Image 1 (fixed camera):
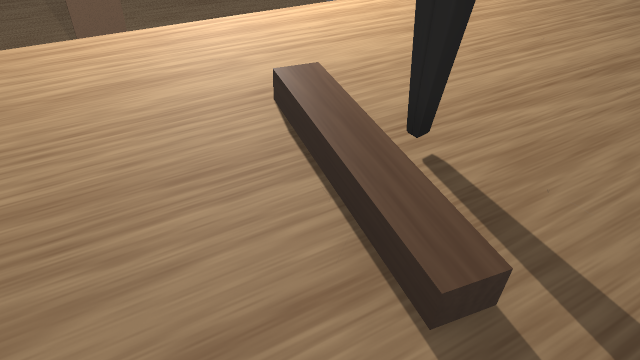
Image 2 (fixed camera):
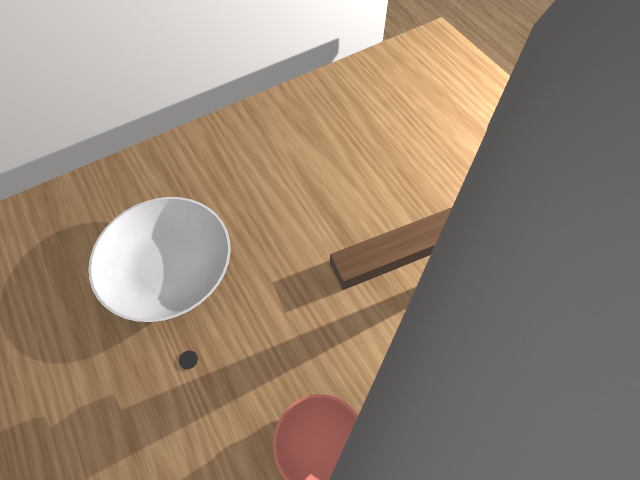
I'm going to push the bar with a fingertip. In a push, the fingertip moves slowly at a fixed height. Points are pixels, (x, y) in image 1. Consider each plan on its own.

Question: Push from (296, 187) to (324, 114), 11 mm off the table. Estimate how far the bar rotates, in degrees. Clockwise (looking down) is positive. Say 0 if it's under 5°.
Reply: 13

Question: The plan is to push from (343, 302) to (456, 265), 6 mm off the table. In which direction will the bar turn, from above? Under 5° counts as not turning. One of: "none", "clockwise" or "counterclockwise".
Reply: counterclockwise

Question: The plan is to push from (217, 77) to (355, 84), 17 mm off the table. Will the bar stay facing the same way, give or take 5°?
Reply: No

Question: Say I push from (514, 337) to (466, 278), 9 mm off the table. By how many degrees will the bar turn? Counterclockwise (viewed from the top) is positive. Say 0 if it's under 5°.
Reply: 0

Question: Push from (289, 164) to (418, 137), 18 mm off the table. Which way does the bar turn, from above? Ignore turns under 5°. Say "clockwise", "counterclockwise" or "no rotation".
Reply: clockwise

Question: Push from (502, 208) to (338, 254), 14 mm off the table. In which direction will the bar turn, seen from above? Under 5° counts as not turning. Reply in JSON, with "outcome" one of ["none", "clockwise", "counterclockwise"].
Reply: {"outcome": "clockwise"}

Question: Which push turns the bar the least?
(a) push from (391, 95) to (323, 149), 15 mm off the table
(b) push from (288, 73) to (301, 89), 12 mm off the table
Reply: (b)

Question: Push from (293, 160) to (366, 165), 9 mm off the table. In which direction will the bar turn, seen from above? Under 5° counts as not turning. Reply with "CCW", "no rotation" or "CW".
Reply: no rotation

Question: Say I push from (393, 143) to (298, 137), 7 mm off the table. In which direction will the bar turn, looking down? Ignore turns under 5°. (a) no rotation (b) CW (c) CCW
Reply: c
